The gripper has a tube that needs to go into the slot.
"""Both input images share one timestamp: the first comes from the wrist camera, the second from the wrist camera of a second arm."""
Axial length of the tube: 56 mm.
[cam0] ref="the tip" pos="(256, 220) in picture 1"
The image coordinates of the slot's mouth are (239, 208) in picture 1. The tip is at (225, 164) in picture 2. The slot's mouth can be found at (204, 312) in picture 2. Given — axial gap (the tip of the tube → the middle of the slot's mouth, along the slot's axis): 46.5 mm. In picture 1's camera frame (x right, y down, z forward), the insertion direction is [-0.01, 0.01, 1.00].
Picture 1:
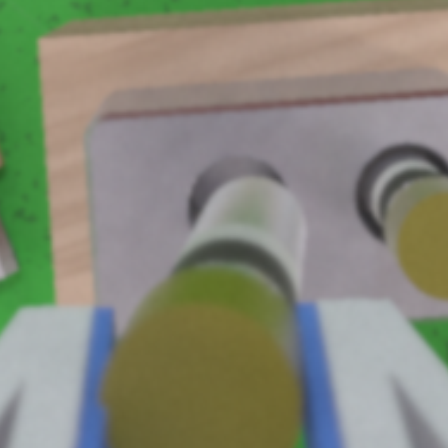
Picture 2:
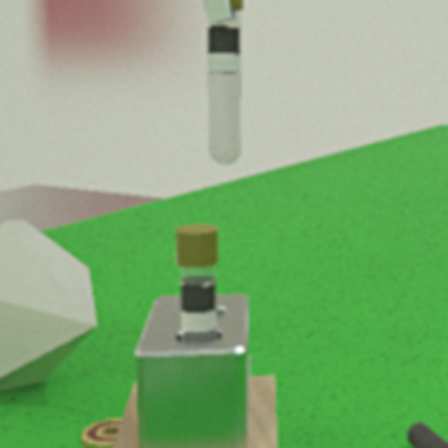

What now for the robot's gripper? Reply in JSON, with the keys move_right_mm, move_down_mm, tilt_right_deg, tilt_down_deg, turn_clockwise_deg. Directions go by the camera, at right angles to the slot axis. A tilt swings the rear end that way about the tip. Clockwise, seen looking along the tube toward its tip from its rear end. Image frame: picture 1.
{"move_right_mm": -0.2, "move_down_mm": 7.1, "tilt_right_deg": 6, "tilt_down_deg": 0, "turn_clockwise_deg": 0}
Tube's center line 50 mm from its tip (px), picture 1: (209, 373)
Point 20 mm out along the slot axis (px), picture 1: (244, 239)
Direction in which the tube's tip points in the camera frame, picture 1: [0.09, 0.00, 1.00]
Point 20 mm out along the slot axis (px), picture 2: (202, 249)
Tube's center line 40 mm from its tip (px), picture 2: (223, 31)
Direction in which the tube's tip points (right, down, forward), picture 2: [-0.01, 1.00, 0.07]
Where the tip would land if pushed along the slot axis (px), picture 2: (227, 312)
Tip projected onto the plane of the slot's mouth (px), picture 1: (240, 152)
